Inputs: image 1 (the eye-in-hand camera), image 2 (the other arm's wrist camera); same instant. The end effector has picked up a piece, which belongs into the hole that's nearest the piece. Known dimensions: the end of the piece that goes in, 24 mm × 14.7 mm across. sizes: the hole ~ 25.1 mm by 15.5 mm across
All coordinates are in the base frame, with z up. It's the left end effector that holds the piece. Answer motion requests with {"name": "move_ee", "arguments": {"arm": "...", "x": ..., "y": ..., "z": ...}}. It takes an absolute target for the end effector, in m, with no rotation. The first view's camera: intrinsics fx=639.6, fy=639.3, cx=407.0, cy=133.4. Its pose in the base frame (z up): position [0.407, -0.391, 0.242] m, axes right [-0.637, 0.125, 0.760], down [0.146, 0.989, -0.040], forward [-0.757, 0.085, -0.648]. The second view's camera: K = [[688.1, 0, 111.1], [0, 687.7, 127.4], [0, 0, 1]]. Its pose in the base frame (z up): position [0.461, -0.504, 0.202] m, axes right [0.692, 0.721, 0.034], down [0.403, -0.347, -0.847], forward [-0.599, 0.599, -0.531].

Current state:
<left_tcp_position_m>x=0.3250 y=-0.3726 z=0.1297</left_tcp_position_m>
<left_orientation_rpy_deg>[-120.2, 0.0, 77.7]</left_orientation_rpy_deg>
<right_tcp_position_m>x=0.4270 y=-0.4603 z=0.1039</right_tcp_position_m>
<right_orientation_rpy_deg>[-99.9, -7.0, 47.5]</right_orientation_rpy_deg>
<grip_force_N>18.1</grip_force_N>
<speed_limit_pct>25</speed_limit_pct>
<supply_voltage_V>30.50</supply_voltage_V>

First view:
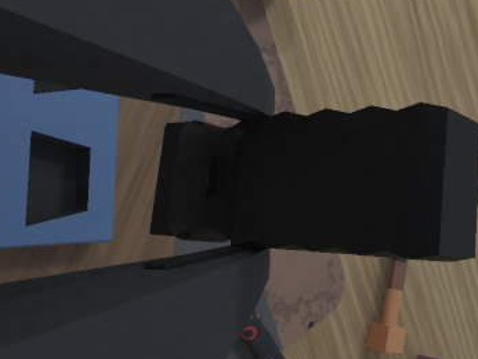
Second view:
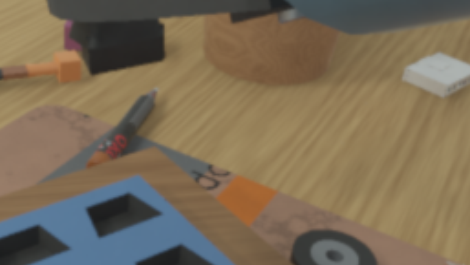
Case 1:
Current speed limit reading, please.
25%

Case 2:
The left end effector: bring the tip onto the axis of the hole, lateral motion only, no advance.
{"name": "move_ee", "arguments": {"arm": "left", "x": 0.3305, "y": -0.3743, "z": 0.1297}}
